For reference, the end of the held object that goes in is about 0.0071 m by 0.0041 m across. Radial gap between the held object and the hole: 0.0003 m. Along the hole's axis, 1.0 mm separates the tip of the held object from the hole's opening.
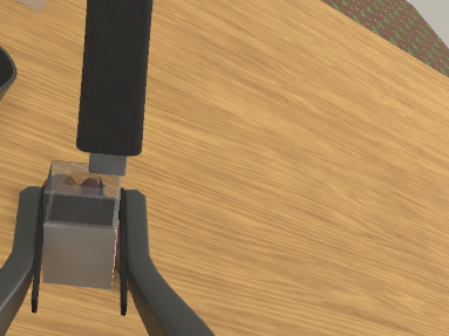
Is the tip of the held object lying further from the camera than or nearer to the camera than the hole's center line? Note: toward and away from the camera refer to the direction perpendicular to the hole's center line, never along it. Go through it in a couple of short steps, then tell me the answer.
Tip at (107, 168), hole at (84, 178)
Gap along the axis ≈ 1.0 mm
Pushed straight in, it lands at (107, 173)
Its miss has a component of 6.1 px further from the camera
Scale that way ≈ 3.01 px/mm
Offset = 6.1 / 3.01 = 2.0 mm
Answer: Further
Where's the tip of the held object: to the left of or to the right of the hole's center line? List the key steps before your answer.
Tip at (107, 168), hole at (84, 178)
Gap along the axis ≈ 1.0 mm
Pushed straight in, it lands at (107, 173)
Its miss has a component of 22.6 px to the right
Scale that way ≈ 5.22 px/mm
Offset = 22.6 / 5.22 = 4.3 mm
Answer: Right
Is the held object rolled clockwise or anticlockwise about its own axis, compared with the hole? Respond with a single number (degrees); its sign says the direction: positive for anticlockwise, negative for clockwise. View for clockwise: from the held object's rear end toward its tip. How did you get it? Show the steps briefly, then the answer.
Across its tip, its midline runs from (89, 167) to (125, 170)
Matched to the hole, that would run from (89, 167) to (125, 170)
So it's rolled about 0°
Answer: 0
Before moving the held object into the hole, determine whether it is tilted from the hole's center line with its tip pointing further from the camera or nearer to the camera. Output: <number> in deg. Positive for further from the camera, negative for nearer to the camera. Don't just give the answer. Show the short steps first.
Tip at (107, 168)
30 mm back along its center line: (118, 22)
If it were straight, that would be at (118, 22)
The difference has a component of 0.0 px nearer to the camera
At about 2.35 px/mm, that's 0.0 / 2.35 = 0.0 mm
Its rear end leans asin(0.0 / 30) = 0° that way
Answer: 0
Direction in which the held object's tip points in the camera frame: [-0.05, 0.83, 0.56]
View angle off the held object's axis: 55°
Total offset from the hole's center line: 4.8 mm
